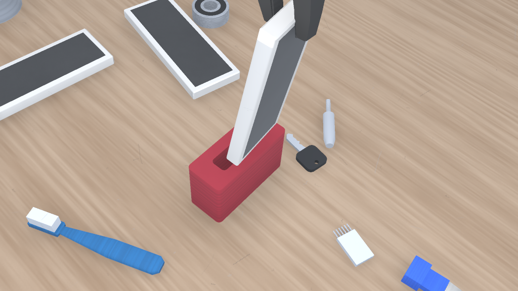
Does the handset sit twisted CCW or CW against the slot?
It sits twisted 4.9° CCW.
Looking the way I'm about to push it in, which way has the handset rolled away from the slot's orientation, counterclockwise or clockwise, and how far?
Counterclockwise, 4.9°.
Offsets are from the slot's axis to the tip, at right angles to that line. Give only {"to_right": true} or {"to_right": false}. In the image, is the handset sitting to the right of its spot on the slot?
{"to_right": true}
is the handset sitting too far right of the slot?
yes
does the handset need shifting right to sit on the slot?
no
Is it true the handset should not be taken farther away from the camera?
No
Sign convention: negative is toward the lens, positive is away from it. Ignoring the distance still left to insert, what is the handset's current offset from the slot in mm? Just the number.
-3.7
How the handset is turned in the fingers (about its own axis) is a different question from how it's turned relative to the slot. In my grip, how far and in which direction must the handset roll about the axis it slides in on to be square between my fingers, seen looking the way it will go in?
9.5° clockwise
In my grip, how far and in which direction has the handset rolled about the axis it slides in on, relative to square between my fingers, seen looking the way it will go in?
9.5° counterclockwise
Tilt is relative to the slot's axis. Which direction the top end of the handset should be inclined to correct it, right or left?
It should be inclined to the left.
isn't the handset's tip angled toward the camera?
no
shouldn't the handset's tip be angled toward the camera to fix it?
yes
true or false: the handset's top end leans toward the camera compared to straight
true
